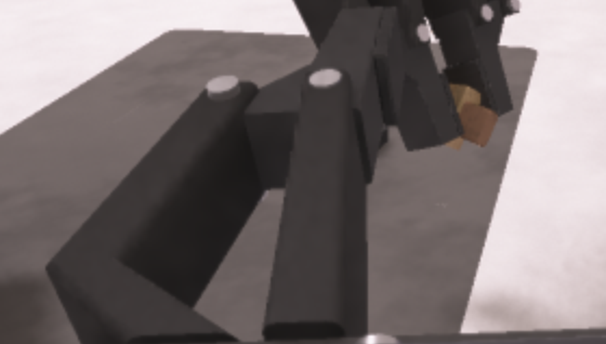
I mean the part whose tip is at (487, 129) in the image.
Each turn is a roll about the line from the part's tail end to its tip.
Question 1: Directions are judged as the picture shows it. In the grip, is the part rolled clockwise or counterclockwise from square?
Clockwise
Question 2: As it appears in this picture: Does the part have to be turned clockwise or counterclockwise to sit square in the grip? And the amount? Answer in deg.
32 degrees counterclockwise
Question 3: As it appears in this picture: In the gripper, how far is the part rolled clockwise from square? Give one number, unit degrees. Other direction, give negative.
+32
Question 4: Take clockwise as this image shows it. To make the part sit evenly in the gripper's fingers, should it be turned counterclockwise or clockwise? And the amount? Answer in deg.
32 degrees counterclockwise
